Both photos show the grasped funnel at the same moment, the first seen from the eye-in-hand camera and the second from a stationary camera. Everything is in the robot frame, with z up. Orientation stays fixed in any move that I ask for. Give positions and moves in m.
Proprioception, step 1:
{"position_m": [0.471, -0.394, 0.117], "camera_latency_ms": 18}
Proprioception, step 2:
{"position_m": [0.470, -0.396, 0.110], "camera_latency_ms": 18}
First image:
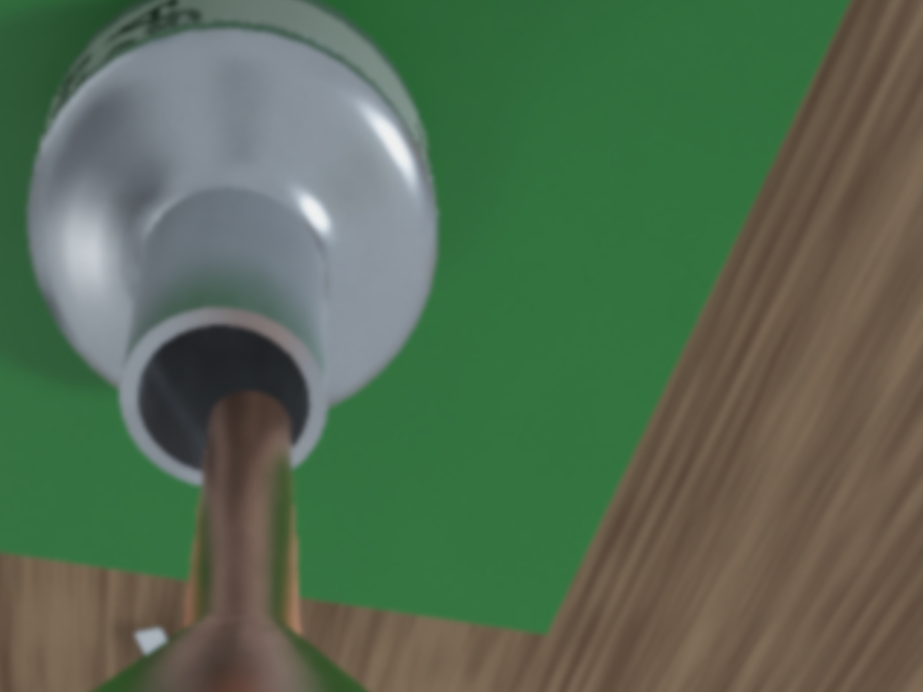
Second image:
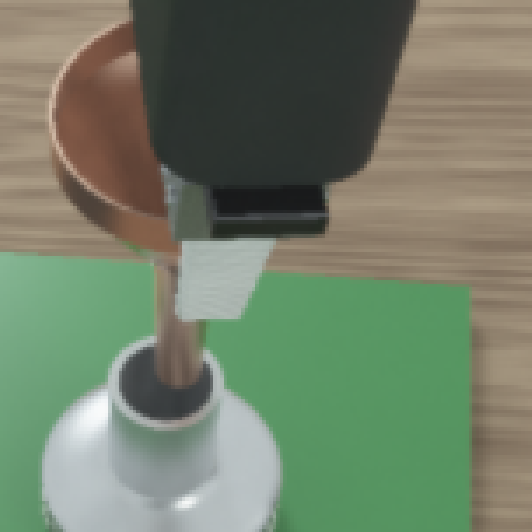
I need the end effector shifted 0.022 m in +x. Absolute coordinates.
[0.492, -0.396, 0.110]
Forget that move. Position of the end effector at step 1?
[0.471, -0.394, 0.117]
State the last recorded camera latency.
18 ms
